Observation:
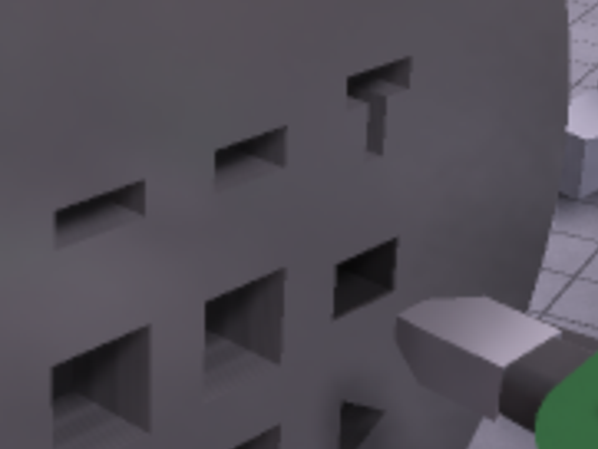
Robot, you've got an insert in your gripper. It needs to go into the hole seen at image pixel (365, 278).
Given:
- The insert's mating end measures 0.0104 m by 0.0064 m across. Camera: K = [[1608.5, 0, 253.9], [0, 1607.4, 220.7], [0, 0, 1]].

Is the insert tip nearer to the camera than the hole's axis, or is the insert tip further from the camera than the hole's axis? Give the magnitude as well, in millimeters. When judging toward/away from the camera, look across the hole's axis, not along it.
Nearer, 12.5 mm

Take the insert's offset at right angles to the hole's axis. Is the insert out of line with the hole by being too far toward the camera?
Yes

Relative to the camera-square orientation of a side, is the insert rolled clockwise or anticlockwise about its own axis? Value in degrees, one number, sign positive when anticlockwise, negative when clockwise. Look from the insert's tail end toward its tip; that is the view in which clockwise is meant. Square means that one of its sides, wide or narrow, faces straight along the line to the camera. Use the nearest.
35

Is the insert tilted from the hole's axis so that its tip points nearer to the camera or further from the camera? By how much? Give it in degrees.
Nearer, 2°

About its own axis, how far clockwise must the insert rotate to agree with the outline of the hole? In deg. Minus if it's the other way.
1
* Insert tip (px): x=409, y=319
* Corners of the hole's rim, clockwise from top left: x=337, y=265, x=396, y=238, x=392, y=290, x=334, y=318
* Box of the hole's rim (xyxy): [334, 238, 396, 318]
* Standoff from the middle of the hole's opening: 15.5 mm
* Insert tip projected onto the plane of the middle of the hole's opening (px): x=301, y=272
